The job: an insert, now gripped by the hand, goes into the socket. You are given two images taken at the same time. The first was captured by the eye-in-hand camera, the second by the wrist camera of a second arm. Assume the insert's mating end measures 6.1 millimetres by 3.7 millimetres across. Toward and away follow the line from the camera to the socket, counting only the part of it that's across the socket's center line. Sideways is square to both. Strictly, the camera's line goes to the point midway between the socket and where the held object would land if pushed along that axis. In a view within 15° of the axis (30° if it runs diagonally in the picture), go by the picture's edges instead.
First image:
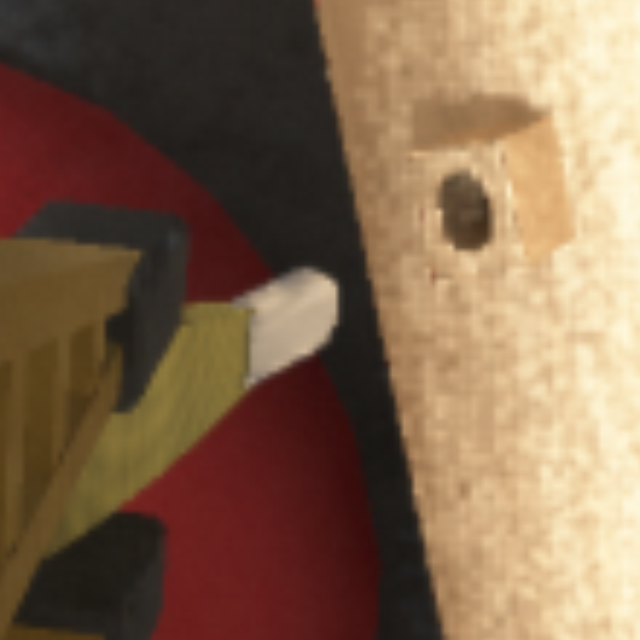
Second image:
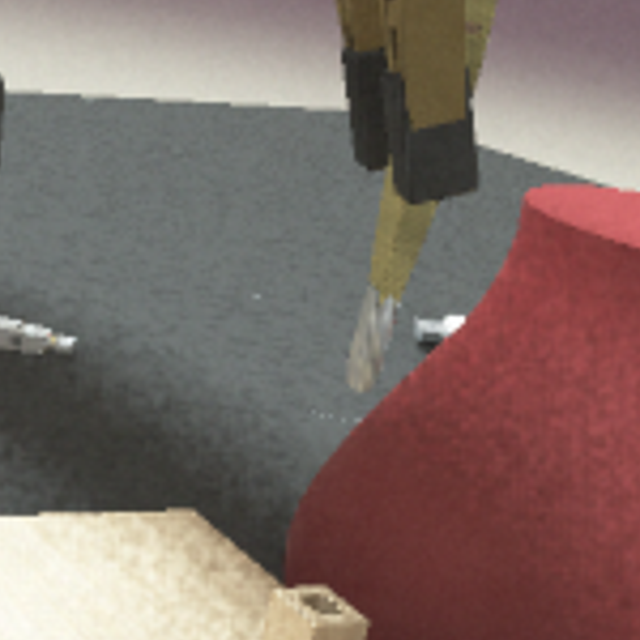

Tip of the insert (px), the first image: (322,302)
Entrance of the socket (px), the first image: (465,212)
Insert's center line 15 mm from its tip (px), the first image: (217,355)
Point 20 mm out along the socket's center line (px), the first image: (371,261)
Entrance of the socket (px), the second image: (320,603)
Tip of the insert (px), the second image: (358,387)
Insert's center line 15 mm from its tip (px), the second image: (387,279)
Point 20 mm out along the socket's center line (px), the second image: (350,472)
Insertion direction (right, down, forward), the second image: [-0.15, 0.92, 0.37]
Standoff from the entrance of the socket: 32.1 mm
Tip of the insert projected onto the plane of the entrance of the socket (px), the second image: (310,602)
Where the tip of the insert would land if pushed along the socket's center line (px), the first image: (480,216)

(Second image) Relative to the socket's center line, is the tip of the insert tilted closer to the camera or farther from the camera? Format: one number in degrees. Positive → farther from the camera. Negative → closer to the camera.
-1.8

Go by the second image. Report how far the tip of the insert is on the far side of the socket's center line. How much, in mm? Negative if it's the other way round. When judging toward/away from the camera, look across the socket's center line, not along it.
-0.4

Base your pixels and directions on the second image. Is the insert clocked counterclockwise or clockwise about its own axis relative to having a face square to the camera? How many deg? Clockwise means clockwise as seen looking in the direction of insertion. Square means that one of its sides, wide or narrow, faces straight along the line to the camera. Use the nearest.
Hard to tell from this view: probably between 1.0° counterclockwise and 44.0° counterclockwise. A closer look or another angle would help.

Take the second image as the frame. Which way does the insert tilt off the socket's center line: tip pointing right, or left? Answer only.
Left

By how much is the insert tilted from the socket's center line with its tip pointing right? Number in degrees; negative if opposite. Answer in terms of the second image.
-2.5

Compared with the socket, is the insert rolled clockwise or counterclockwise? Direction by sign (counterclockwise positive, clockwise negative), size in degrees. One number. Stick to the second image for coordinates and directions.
-18.4

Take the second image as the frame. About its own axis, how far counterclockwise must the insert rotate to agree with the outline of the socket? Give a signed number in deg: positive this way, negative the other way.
+18.4

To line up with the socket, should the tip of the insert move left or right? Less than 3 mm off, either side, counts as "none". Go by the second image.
none
